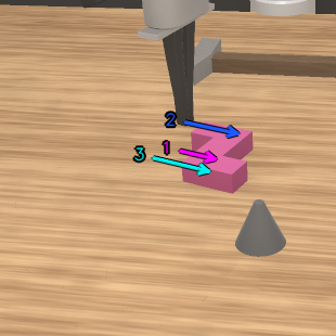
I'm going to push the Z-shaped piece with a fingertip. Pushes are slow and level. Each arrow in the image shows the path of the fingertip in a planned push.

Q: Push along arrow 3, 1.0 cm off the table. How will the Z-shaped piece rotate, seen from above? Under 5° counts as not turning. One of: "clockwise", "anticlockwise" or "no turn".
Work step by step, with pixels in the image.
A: The push goes from (153, 158) to (208, 171).
In the image, it goes mostly right.
The center of mass is at (218, 155).
The push's line passes below the center of mass.
Pushing right, below the center of mass, turns it counterclockwise.
Answer: anticlockwise
